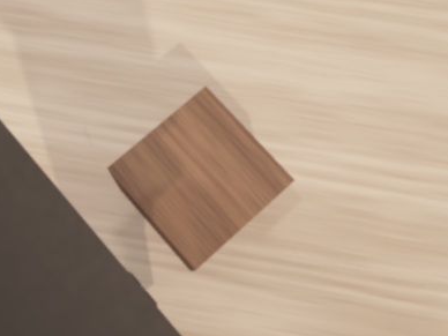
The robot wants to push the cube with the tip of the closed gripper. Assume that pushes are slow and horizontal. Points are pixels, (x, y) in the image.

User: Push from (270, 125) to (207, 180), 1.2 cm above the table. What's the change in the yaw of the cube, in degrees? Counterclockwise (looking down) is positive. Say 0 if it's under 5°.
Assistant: 0
